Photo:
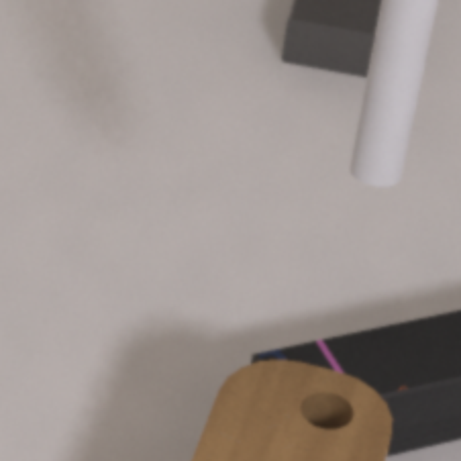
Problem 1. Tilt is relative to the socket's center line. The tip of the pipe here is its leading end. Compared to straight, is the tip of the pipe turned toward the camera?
Yes
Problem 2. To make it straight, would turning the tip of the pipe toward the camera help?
No
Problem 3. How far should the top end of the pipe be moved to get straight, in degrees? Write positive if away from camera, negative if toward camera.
-8.0°
